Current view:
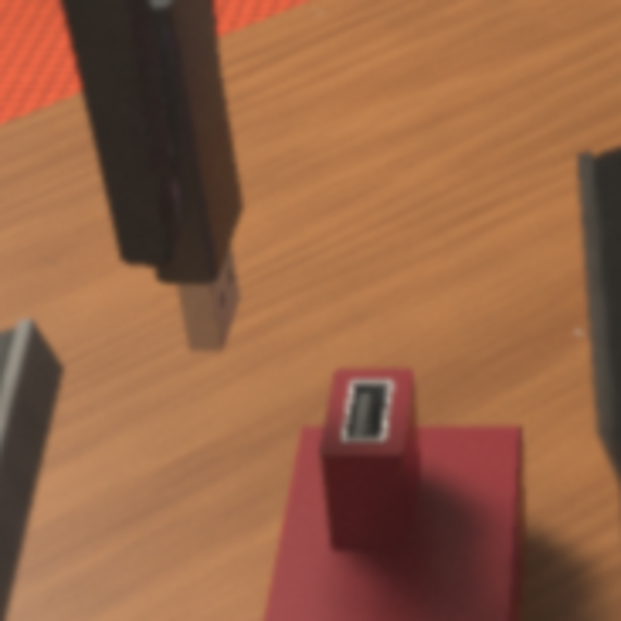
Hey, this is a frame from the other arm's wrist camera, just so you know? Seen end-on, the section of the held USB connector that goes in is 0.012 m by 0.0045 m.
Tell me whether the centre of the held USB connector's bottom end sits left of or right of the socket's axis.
Left
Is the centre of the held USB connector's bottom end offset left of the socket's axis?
Yes
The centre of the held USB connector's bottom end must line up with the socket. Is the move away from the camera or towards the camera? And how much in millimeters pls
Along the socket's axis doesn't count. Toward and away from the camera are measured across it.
Towards, 4.2 mm
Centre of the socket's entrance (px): [367, 410]
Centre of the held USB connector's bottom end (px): [215, 324]
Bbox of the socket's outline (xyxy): [344, 382, 390, 439]
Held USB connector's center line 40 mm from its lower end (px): [165, 43]
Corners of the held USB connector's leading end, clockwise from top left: [207, 298], [241, 298], [223, 351], [188, 352]
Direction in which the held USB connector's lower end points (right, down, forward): [0.08, 0.82, 0.57]
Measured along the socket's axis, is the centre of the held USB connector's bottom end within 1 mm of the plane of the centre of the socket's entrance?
No
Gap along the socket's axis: 13.4 mm
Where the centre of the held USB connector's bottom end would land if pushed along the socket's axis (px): [227, 407]
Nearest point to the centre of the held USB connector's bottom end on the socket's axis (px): [359, 326]
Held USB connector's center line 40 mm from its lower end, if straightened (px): [174, 43]
